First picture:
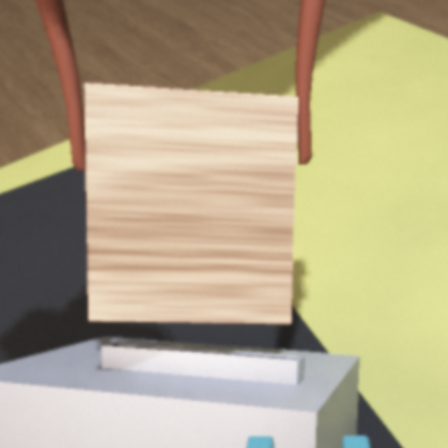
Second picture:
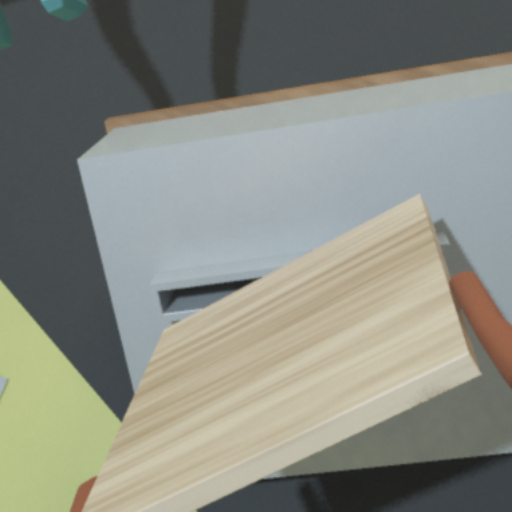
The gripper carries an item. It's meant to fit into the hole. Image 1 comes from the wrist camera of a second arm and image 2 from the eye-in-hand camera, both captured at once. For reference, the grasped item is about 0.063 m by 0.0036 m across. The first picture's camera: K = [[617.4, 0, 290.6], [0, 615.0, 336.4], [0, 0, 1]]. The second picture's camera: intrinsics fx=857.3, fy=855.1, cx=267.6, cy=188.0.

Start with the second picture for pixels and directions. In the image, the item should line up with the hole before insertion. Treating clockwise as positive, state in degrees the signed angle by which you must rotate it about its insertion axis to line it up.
+21°

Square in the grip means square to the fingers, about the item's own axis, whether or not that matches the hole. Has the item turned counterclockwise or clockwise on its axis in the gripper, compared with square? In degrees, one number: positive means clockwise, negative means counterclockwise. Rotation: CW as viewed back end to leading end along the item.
1
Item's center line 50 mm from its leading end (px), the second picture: (273, 389)
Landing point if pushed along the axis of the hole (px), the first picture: (191, 354)

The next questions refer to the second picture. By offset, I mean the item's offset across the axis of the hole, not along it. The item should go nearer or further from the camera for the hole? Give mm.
Further, 7.4 mm.

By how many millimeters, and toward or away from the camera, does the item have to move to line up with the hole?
7.4 mm away from the camera.
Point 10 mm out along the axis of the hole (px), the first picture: (201, 321)
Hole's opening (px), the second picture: (299, 284)
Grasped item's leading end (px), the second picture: (291, 270)
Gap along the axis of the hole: 10.8 mm

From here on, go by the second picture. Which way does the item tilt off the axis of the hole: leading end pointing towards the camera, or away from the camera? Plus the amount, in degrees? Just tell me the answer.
0 deg
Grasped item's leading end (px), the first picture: (192, 321)
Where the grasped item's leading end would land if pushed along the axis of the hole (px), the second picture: (294, 252)

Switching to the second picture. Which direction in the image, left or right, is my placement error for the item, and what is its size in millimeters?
Left, 2.0 mm

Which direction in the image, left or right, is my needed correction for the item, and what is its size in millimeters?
Right, 2.0 mm
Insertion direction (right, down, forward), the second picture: [0.08, -0.28, 0.96]
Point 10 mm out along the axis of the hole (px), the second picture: (296, 302)
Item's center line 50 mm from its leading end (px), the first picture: (193, 160)
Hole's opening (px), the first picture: (201, 350)

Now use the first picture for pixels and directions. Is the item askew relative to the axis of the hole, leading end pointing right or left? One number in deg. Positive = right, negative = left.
0
